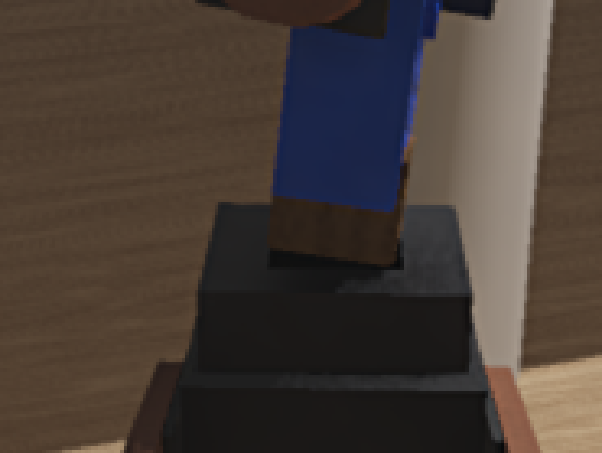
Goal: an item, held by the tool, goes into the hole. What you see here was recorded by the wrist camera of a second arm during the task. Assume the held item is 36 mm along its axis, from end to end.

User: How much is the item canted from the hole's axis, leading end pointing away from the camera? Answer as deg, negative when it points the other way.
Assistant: -4.5
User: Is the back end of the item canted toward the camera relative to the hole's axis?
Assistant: No
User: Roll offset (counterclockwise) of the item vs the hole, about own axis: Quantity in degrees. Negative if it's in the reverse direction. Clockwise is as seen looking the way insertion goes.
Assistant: -5.8
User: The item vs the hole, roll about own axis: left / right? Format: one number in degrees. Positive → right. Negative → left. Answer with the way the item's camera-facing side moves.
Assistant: -5.8
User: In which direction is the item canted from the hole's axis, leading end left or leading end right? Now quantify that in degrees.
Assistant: 6.4 degrees left
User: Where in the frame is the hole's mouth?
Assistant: [335, 245]
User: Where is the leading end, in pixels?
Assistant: [335, 241]
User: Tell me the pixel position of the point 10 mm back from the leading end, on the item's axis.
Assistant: [350, 127]
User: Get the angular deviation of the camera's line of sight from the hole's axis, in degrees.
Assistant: 69.9
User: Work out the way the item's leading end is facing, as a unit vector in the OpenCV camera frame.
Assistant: [-0.13, 0.93, 0.35]
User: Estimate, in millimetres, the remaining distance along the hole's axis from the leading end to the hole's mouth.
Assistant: 1 mm
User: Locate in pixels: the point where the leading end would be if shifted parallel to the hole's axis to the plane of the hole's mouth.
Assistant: [335, 253]
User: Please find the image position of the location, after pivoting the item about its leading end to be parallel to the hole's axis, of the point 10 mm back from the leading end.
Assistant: [337, 128]
